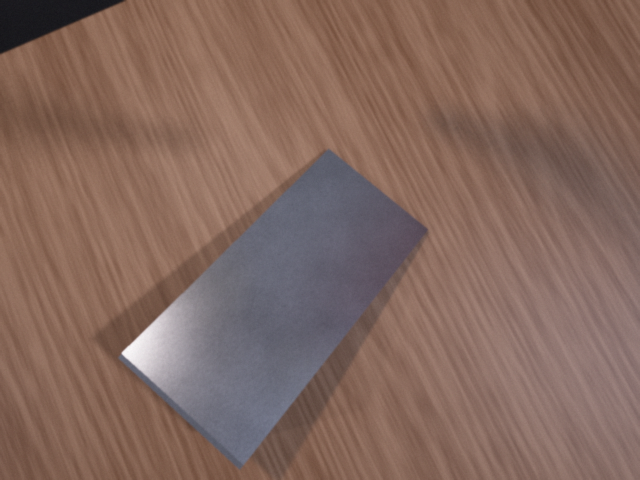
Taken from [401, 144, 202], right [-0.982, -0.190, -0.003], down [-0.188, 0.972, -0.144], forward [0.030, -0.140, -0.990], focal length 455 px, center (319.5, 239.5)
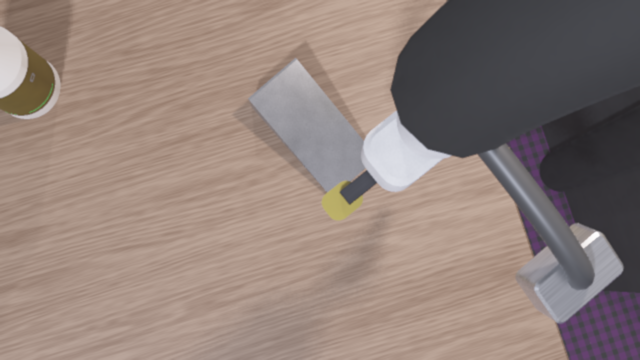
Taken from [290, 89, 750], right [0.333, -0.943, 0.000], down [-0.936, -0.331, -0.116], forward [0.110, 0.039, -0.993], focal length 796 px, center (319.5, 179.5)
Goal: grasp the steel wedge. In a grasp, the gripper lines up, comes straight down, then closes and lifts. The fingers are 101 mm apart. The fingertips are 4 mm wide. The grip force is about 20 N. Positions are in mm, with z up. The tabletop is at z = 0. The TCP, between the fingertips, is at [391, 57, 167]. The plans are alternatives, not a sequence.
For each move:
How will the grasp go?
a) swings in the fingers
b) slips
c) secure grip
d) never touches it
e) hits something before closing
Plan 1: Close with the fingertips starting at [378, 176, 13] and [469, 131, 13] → c
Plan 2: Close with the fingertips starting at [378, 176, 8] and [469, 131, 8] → c
